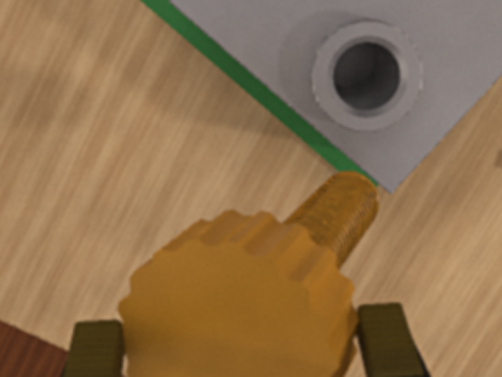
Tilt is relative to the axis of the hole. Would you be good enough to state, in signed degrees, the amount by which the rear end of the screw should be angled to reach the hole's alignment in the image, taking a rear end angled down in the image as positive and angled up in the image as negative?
-3°

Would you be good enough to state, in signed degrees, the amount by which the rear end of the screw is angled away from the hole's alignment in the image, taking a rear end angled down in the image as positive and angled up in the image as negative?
+3°

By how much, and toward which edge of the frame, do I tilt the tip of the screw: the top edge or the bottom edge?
3° toward the bottom edge

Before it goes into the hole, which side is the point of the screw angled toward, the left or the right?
It's angled toward the right.

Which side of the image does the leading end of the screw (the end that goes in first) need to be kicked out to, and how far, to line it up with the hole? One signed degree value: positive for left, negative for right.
21°

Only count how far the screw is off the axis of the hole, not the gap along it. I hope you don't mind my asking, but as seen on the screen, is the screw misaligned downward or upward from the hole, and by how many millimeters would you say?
Downward, 37.8 mm

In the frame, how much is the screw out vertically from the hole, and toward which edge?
37.8 mm, toward the bottom edge

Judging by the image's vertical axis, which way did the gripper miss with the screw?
Down

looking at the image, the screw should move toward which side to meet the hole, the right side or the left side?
the right side
